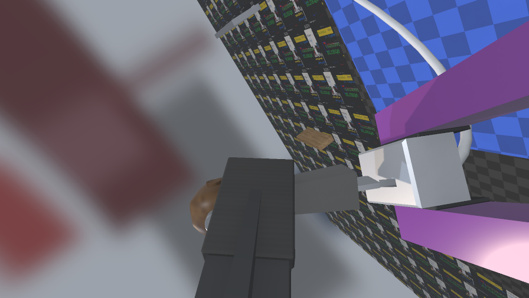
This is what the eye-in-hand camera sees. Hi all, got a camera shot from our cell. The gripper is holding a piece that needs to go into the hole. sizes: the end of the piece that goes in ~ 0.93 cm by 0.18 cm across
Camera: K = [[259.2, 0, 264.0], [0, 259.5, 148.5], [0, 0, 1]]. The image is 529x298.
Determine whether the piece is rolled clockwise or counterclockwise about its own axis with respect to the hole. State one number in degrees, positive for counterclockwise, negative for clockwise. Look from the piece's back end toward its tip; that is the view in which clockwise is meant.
-17

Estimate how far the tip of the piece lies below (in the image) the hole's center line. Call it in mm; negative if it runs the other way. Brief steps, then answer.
Tip at (373,181), hole at (387,183)
Gap along the axis ≈ 2.8 mm
Pushed straight in, it lands at (381,180)
Its miss has a component of 3.8 px up in the image
Scale that way ≈ 2.99 px/mm
Offset = 3.8 / 2.99 = 1.3 mm
Final answer: -1.3

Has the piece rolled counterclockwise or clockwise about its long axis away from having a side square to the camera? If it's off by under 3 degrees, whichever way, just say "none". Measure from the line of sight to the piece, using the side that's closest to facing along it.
Clockwise

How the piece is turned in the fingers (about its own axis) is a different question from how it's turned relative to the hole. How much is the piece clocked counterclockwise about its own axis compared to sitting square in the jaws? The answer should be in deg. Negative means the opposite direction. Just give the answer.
31

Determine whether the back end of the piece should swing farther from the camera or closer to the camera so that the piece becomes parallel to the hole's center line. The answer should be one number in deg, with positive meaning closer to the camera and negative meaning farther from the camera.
3

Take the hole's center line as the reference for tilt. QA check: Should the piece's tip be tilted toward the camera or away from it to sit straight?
The tip should be tilted 3° away from the camera.

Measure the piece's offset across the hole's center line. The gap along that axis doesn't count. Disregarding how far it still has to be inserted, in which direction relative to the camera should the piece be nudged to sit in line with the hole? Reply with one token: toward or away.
toward

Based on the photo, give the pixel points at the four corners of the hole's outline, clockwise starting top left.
(378,179), (395,178), (396,186), (380,187)

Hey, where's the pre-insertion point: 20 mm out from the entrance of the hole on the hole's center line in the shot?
(330,192)

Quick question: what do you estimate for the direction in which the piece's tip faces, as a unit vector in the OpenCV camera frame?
[0.99, -0.15, 0.04]
